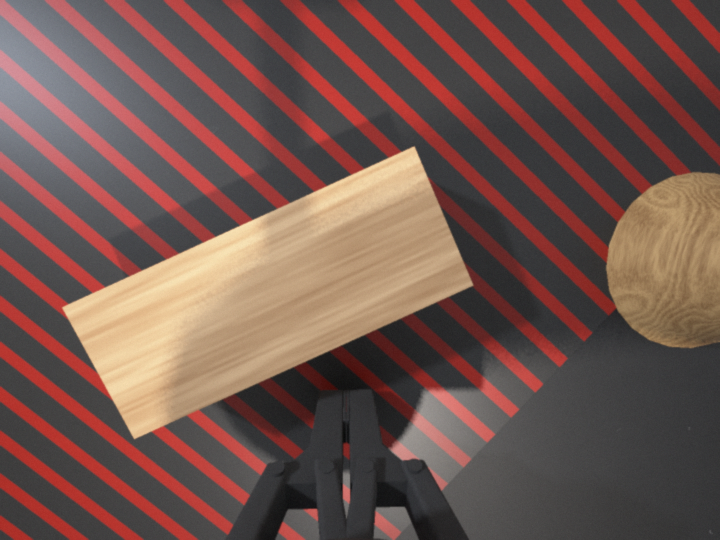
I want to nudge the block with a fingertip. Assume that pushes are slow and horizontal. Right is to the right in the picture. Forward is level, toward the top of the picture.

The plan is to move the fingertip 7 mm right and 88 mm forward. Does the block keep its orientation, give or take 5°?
No

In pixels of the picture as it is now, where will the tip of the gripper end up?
(363, 177)

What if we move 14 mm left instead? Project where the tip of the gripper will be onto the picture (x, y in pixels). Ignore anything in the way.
(310, 402)

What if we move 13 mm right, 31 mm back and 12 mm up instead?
(380, 493)

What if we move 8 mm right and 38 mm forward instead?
(366, 307)
